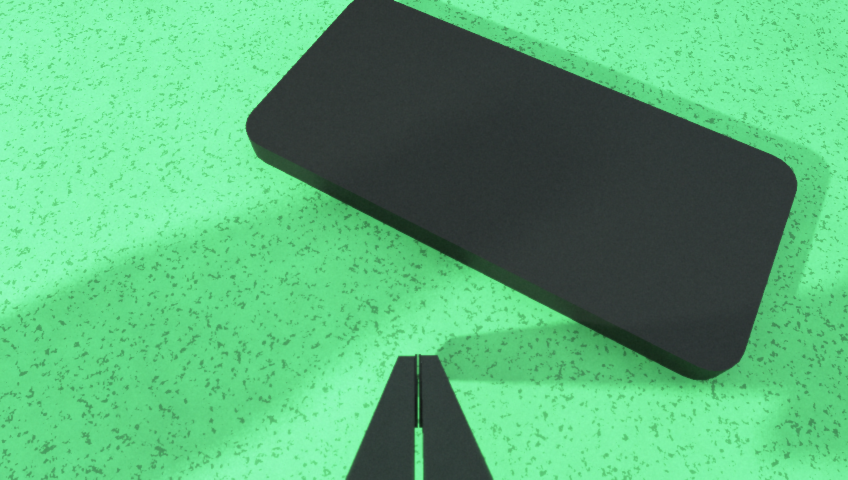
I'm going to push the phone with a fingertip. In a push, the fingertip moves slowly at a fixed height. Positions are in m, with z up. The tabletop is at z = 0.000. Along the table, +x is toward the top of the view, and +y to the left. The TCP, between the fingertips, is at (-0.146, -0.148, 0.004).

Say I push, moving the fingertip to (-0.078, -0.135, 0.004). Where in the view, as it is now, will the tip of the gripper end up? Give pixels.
(376, 147)

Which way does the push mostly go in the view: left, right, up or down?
up

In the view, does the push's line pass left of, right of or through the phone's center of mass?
Left of it

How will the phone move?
It slides, and turns clockwise by about 15° (seen from above).

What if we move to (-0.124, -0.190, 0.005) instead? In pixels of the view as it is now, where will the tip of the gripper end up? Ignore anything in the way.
(579, 284)

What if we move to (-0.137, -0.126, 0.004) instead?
(335, 333)

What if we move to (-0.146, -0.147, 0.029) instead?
(416, 336)
